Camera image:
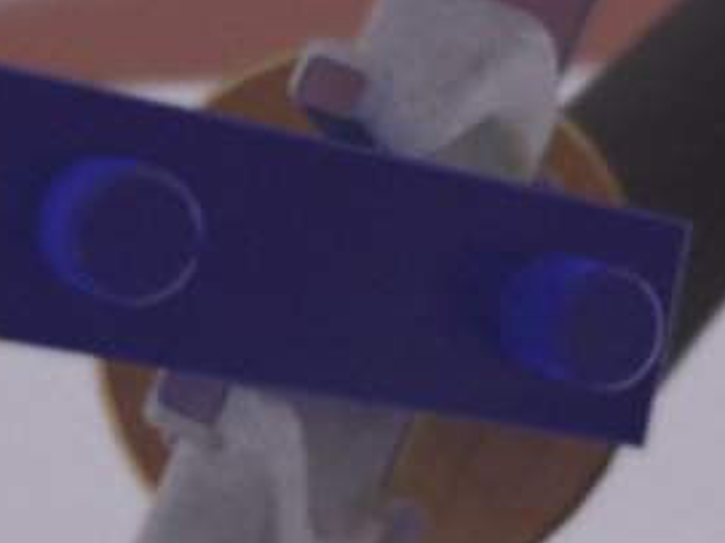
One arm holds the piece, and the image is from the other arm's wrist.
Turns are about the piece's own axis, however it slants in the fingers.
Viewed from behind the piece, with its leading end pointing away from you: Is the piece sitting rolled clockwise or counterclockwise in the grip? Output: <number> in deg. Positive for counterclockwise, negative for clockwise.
-13
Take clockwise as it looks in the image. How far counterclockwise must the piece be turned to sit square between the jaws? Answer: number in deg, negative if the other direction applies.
-13
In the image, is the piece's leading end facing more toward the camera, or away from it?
toward
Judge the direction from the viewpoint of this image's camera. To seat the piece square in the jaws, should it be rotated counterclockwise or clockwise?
clockwise
